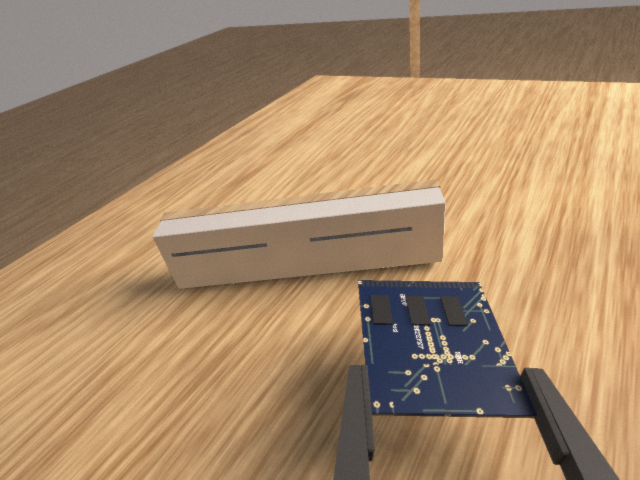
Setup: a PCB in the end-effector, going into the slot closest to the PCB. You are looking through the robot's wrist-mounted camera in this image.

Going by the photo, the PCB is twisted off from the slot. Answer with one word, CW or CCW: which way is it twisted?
CW

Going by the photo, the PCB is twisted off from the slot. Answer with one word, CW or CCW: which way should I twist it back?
CCW

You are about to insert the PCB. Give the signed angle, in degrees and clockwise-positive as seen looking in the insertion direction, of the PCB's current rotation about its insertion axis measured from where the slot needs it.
+9.2°

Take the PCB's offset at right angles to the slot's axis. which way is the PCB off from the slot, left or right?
right

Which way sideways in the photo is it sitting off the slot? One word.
right

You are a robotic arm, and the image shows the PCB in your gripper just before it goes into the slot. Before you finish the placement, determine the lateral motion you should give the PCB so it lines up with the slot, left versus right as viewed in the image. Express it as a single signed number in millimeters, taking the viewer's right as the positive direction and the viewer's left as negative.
-22.0 mm
